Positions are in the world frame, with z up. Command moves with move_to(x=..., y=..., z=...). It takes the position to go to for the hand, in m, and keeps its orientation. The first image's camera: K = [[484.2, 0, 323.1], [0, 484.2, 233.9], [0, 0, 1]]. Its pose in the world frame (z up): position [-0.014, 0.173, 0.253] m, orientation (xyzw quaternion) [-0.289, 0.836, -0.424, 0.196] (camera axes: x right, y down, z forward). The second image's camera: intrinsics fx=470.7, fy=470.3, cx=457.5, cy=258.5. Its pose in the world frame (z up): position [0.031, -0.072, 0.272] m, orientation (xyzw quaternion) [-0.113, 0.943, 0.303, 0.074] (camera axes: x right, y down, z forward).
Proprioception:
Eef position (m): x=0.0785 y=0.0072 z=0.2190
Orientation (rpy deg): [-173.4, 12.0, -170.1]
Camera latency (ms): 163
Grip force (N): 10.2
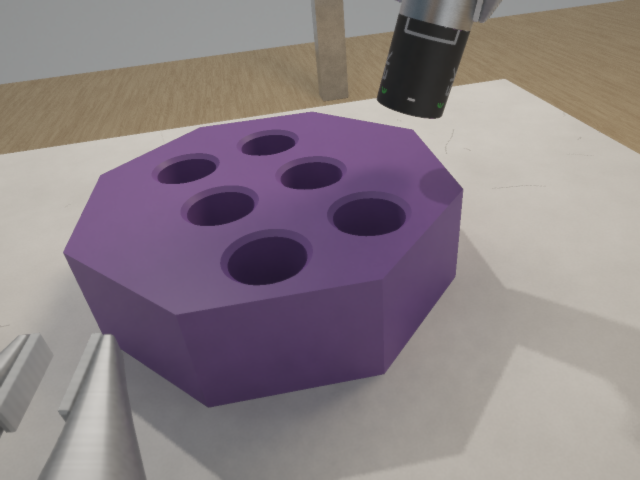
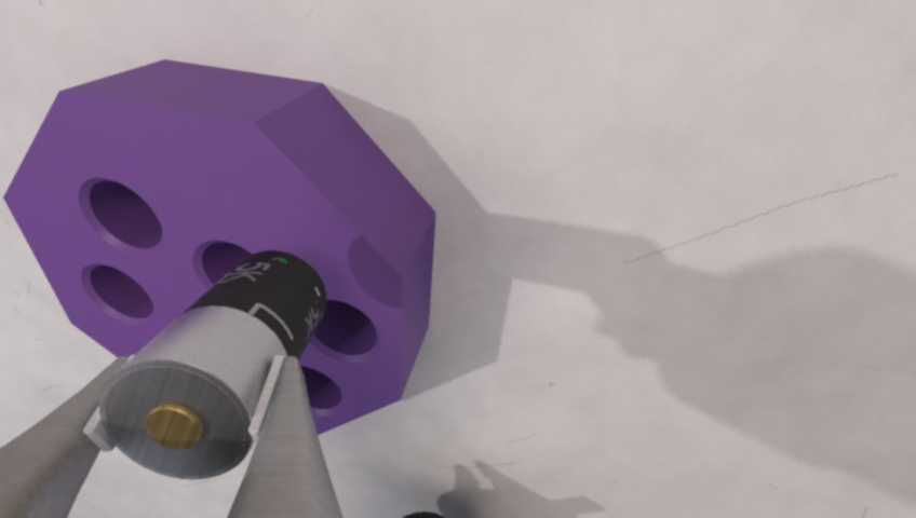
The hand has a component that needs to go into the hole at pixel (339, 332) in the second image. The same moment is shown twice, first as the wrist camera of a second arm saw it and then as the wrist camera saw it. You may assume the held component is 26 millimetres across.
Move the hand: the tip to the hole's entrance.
move_to(x=0.0715, y=0.0440, z=0.1934)
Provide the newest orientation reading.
[-173.4, 12.0, -170.1]
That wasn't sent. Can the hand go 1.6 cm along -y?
move_to(x=0.0785, y=-0.0088, z=0.2190)
